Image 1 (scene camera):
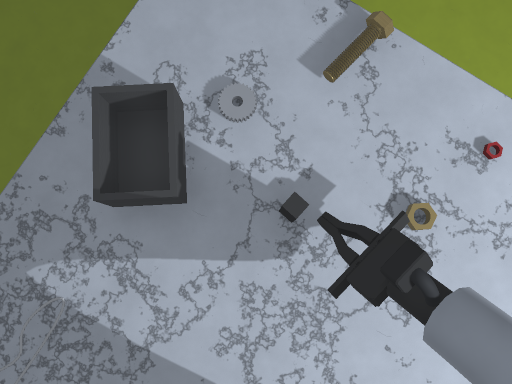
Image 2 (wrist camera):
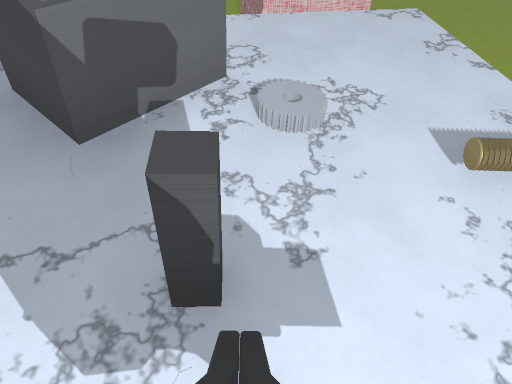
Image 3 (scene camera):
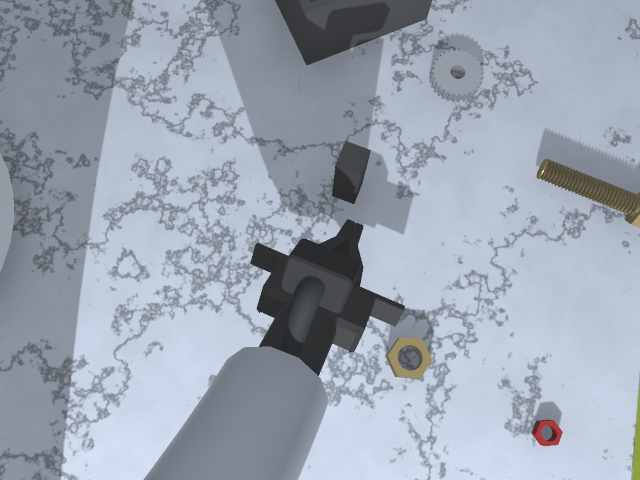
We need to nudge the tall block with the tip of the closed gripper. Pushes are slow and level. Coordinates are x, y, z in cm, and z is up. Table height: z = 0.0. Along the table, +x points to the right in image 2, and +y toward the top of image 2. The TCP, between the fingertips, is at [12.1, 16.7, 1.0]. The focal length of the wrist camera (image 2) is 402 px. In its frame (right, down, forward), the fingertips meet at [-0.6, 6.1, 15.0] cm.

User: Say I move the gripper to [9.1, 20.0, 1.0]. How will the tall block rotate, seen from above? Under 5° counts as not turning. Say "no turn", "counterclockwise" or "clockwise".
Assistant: clockwise
